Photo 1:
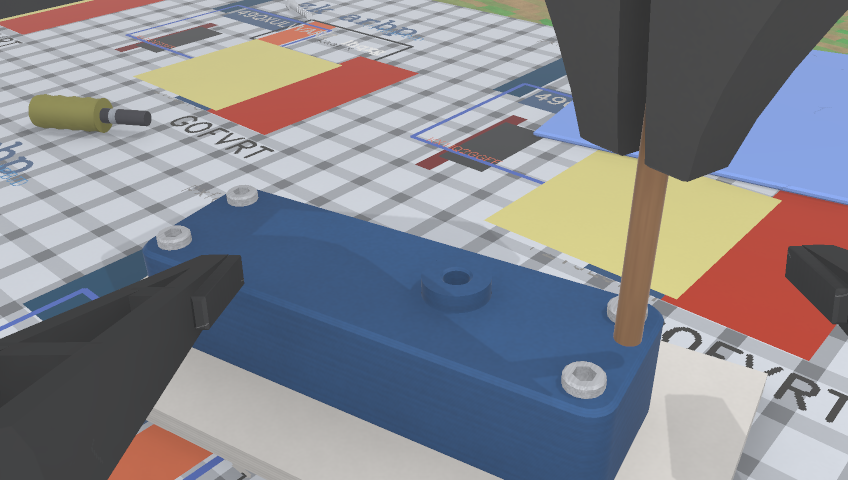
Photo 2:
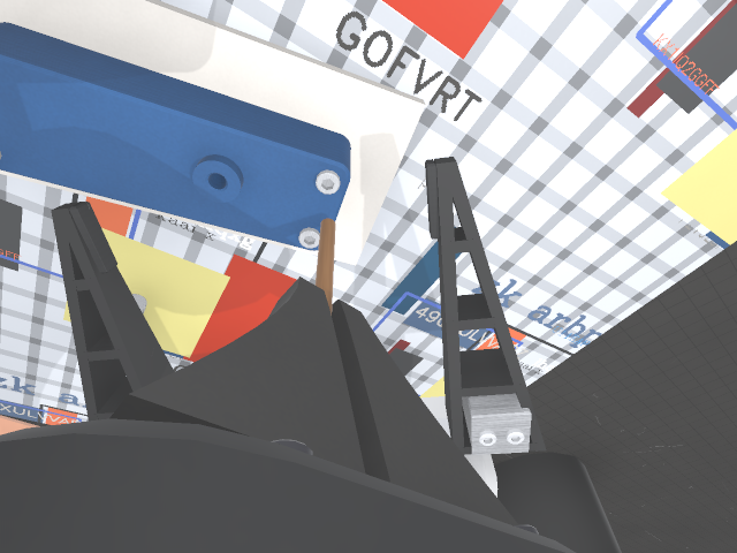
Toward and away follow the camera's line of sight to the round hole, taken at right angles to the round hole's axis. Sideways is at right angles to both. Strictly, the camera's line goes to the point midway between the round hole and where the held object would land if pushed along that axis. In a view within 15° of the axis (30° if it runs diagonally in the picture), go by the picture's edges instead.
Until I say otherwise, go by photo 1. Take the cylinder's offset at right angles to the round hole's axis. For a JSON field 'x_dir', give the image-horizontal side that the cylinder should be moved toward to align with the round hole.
left
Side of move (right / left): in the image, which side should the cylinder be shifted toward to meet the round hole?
Left
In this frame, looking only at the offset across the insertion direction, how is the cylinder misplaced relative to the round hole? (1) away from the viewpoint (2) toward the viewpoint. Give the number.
2
